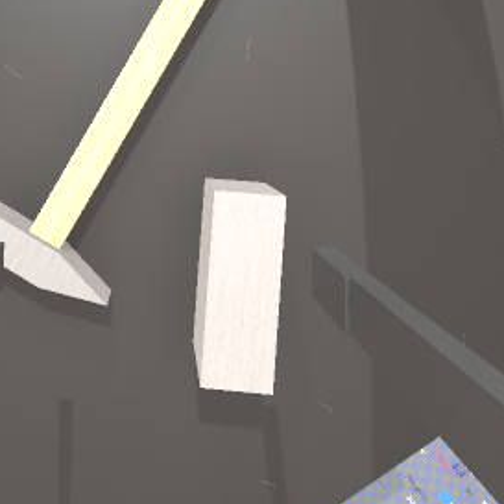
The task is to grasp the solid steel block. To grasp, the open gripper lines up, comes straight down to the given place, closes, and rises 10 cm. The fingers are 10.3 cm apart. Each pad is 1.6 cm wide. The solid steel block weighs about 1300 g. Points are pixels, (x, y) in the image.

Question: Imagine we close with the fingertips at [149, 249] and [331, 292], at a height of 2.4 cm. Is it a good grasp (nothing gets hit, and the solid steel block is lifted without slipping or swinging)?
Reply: Yes
